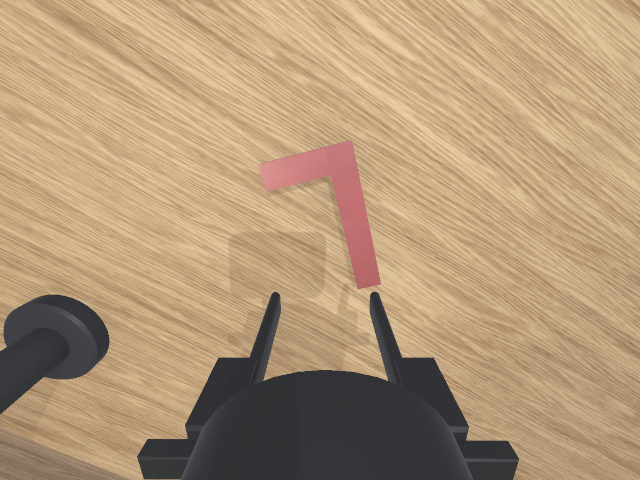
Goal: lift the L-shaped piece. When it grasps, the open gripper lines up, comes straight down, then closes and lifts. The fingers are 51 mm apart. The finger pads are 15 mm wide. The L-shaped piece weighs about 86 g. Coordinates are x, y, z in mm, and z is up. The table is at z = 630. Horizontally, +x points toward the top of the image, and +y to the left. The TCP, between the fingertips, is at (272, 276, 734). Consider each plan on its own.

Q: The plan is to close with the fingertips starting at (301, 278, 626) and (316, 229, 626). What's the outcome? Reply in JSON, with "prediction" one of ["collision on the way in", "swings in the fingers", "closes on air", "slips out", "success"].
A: {"prediction": "collision on the way in"}

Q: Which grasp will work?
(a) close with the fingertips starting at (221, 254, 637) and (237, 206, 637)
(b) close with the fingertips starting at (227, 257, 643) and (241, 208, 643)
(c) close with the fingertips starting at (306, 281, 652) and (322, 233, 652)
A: (c)

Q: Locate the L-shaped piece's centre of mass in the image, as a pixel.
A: (336, 203)

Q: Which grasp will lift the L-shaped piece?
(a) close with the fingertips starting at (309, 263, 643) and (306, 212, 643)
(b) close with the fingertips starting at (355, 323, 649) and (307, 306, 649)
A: (b)

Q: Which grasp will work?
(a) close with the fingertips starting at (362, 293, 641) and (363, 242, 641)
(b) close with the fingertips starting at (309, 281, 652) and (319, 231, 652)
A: (b)

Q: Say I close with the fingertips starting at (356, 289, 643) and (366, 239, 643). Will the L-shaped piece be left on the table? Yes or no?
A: Yes

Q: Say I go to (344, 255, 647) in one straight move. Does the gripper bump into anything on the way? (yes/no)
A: yes
